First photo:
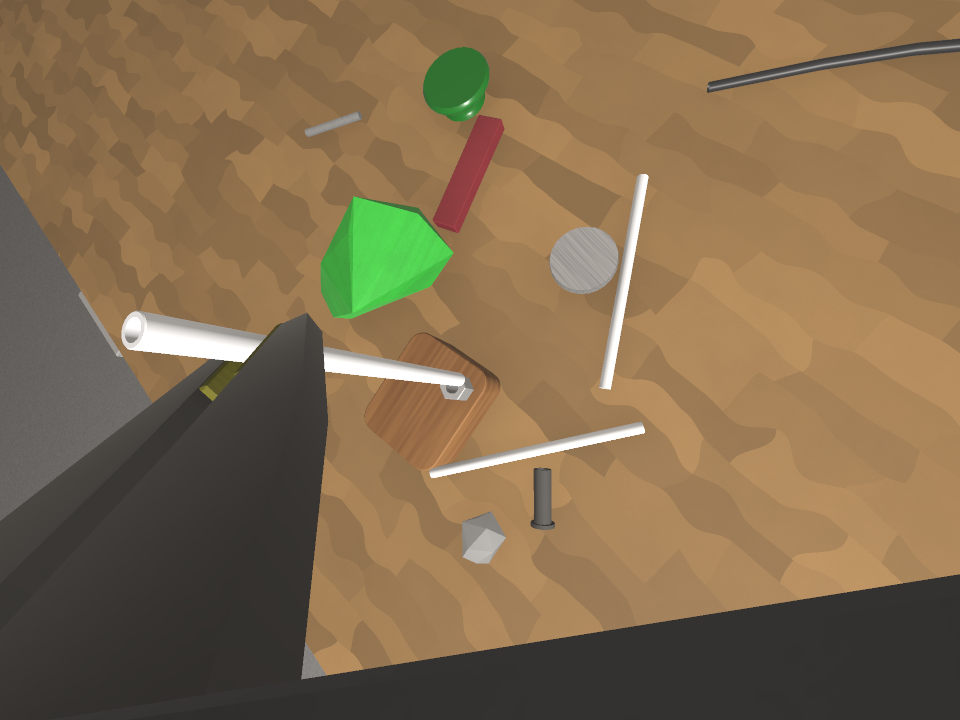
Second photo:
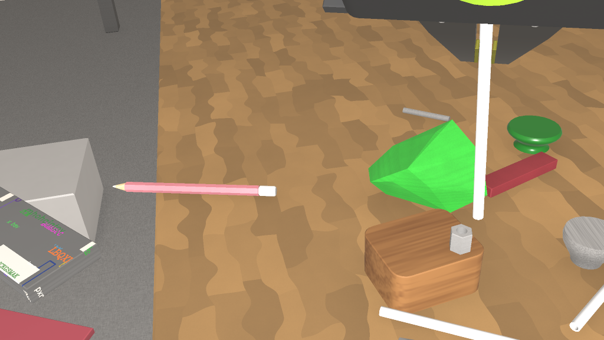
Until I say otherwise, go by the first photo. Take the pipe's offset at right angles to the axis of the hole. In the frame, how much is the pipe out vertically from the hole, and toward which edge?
4.1 mm, toward the top edge
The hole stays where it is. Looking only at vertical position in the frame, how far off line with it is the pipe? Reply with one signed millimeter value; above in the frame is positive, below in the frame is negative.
+4.1 mm
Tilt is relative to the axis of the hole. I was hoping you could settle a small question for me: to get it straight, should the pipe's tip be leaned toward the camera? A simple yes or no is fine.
No
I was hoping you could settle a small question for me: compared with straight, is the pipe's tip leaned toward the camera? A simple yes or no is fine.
Yes
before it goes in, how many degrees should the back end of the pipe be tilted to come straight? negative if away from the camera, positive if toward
+4°
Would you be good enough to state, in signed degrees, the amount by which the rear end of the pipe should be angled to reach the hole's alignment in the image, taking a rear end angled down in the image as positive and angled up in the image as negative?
-2°
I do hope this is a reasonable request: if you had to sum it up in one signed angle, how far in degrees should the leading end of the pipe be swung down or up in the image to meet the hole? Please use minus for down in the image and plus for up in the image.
-2°
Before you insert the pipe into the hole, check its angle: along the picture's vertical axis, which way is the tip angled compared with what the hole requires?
Up
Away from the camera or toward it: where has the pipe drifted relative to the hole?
Toward it
